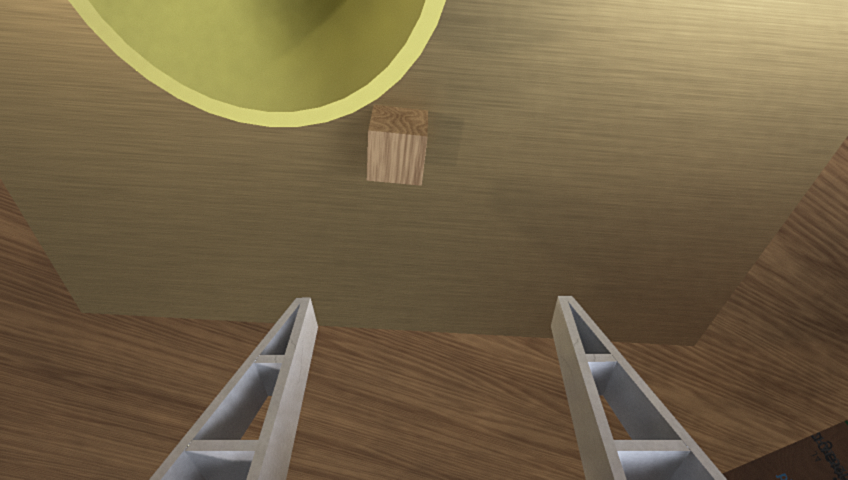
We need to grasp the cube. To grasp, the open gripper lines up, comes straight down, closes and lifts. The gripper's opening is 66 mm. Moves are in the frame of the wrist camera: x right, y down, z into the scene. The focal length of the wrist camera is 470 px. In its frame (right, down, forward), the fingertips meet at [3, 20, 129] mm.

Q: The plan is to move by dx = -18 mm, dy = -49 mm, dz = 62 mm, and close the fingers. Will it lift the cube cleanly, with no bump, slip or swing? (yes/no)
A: yes

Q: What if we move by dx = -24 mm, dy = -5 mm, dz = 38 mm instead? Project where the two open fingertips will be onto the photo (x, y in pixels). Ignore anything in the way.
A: [271, 282] and [456, 281]

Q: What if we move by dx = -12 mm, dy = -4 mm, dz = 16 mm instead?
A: [287, 290] and [501, 289]
